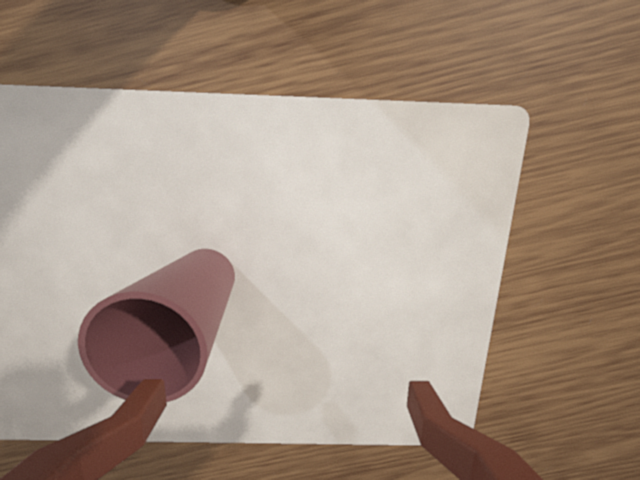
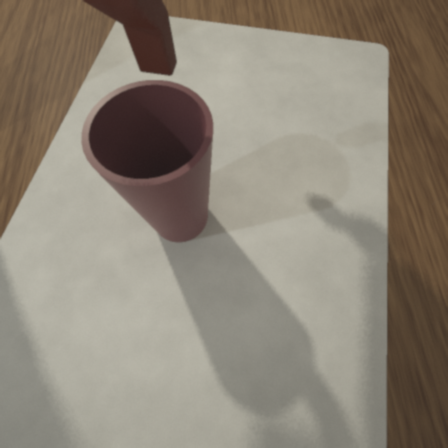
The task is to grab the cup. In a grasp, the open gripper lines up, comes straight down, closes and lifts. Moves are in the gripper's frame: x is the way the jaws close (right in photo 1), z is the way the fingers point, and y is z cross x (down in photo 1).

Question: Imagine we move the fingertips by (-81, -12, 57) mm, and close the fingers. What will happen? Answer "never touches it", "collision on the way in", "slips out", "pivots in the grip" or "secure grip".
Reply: secure grip

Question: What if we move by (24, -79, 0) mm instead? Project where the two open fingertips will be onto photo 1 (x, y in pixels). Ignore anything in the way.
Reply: (209, 217) and (486, 221)

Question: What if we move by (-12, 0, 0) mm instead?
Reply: (138, 393) and (380, 394)
